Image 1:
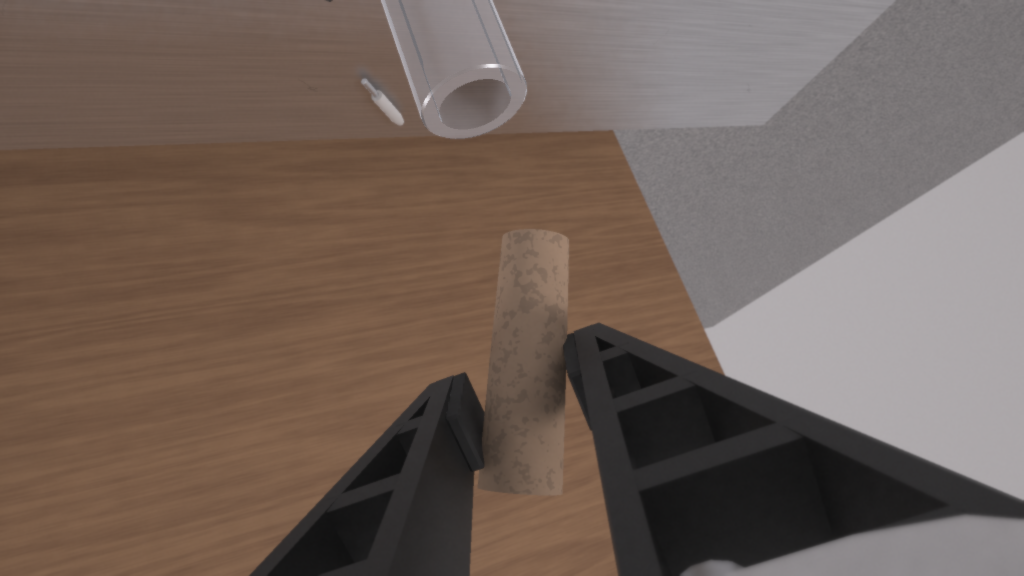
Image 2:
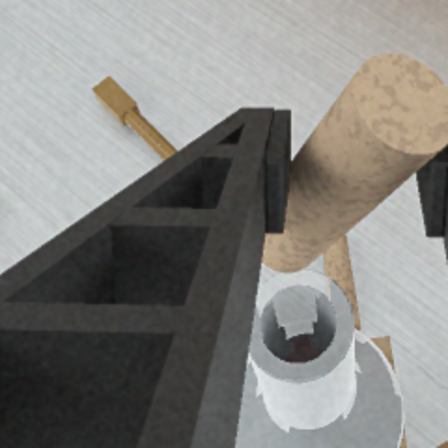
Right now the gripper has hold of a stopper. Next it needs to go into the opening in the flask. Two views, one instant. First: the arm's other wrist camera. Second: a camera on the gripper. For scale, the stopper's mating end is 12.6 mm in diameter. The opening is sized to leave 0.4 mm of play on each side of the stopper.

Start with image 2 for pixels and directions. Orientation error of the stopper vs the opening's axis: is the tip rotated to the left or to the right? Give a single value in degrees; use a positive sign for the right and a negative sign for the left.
-24

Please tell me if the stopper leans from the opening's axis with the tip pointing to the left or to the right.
left

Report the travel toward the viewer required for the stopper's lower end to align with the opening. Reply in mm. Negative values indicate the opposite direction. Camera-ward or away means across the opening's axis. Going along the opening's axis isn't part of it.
5.7

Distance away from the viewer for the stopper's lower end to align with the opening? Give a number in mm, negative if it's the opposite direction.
-5.7

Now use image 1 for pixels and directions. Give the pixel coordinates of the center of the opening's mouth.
[475, 105]

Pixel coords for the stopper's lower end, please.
[535, 239]

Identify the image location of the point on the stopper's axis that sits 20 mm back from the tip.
[528, 355]

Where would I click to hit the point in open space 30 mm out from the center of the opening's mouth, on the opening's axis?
[531, 253]

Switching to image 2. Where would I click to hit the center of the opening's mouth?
[298, 323]

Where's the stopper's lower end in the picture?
[284, 236]

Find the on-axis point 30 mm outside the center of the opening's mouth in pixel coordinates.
[287, 262]

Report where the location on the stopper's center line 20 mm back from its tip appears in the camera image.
[334, 180]

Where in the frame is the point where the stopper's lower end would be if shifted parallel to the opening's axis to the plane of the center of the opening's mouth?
[293, 290]

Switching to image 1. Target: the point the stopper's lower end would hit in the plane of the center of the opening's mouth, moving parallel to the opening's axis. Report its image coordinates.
[489, 119]

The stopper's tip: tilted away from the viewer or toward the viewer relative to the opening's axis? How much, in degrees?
4° toward
